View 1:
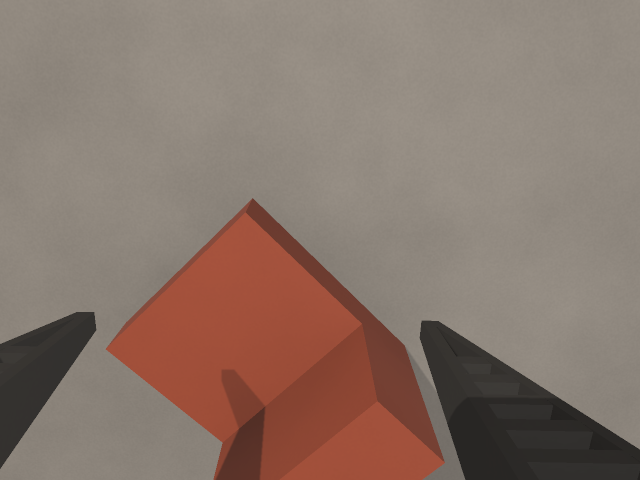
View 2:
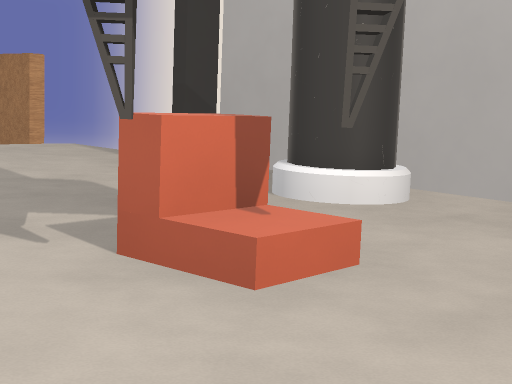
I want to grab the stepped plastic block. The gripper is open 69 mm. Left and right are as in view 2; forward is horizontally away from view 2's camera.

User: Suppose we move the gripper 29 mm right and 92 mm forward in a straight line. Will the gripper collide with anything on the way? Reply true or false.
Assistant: true
